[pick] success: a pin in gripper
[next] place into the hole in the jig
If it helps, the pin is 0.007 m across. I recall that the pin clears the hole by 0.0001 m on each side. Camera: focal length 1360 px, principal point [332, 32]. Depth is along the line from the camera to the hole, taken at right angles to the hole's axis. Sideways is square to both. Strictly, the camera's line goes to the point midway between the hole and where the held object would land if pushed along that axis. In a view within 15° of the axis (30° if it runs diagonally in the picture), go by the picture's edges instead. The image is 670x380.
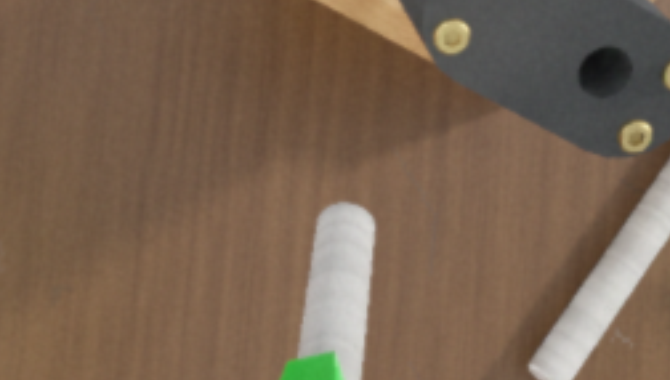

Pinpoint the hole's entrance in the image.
[605, 72]
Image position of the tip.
[346, 222]
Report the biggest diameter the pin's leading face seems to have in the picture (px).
48
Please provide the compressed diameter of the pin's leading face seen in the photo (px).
37
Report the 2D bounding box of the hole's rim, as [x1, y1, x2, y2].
[578, 46, 632, 97]
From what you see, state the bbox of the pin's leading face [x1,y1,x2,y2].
[322, 204, 370, 241]
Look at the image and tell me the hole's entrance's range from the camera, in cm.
17.6 cm
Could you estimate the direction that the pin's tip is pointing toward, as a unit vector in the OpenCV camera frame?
[0.09, -0.53, 0.84]
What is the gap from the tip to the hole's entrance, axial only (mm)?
7.5
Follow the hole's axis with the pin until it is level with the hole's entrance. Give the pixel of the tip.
[336, 192]
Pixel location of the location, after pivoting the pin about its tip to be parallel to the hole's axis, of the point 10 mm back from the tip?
[360, 266]
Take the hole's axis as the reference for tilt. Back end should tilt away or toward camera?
toward
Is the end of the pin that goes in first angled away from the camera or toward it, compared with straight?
toward
